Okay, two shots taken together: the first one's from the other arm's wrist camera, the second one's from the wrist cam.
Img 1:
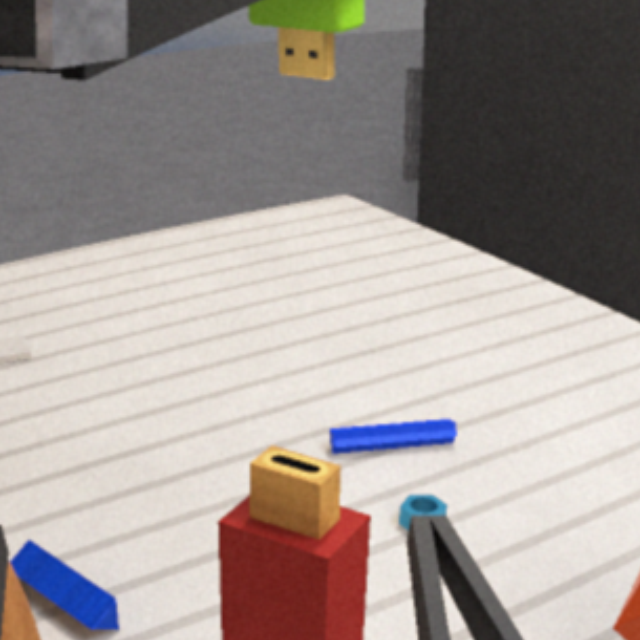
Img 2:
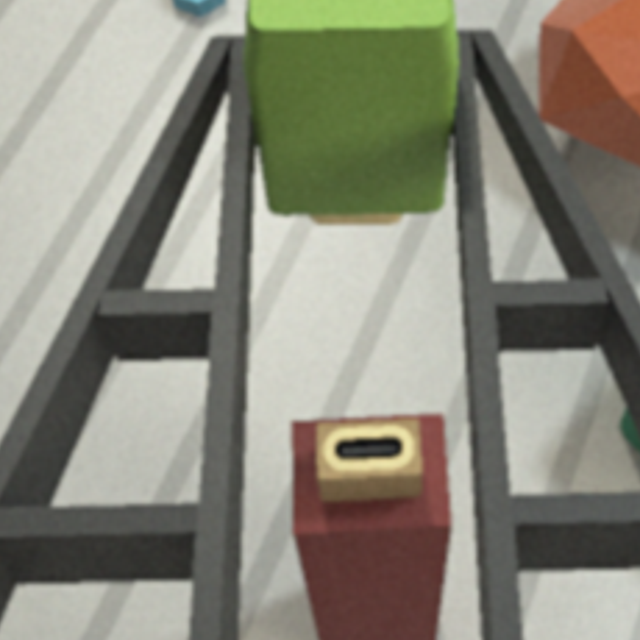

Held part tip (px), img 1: (306, 75)
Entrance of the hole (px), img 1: (295, 464)
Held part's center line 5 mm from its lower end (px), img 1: (306, 39)
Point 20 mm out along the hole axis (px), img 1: (296, 344)
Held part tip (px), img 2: (356, 213)
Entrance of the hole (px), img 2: (368, 448)
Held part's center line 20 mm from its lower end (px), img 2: (352, 102)
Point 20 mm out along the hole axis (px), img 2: (366, 392)
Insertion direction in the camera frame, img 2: [0.01, 0.58, 0.82]
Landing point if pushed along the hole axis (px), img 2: (367, 427)
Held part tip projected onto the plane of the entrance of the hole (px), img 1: (303, 457)

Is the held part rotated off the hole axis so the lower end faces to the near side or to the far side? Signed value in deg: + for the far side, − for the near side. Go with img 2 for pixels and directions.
2

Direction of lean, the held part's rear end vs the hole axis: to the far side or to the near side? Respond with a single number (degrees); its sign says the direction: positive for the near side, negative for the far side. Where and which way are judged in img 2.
2

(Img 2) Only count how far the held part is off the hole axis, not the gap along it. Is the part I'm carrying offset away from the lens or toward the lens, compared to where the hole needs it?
It's offset away from the lens.

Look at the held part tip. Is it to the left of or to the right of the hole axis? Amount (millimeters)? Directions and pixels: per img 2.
0.1 mm left

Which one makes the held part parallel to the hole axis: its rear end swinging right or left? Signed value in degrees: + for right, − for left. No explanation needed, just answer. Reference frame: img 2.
0
